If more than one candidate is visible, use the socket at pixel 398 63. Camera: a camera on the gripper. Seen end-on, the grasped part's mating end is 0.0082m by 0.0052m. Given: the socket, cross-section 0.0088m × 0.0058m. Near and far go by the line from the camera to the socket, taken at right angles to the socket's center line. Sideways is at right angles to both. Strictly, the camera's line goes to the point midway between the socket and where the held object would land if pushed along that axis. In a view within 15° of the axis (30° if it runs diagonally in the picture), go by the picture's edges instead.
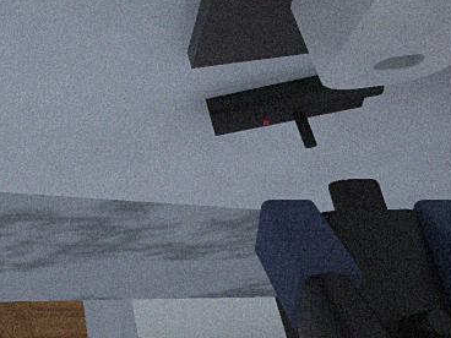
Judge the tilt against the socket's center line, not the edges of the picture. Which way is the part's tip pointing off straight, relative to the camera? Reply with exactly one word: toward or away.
away
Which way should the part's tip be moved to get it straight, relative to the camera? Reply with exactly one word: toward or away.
toward
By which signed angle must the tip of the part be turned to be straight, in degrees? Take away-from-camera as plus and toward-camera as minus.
-3°
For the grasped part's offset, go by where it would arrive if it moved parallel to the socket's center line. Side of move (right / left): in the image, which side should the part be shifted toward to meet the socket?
Right
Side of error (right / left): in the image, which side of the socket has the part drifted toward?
Left
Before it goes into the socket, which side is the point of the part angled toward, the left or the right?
It's angled toward the right.
